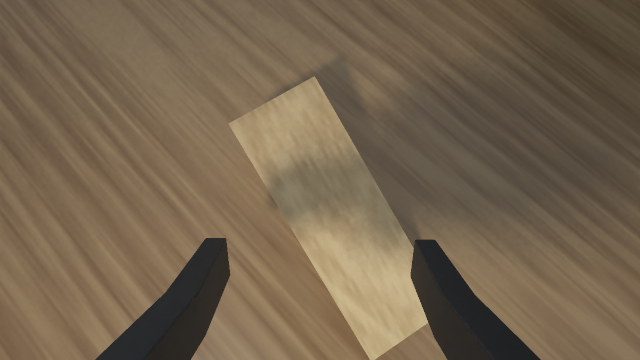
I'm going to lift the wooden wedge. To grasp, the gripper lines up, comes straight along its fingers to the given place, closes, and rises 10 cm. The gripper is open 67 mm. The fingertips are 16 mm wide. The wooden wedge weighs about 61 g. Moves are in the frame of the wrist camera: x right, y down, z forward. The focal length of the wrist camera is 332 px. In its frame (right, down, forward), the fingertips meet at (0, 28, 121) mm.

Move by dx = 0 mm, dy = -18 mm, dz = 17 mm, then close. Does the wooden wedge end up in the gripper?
No.

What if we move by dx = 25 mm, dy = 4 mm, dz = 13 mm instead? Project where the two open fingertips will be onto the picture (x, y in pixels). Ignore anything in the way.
(300, 258) and (466, 260)
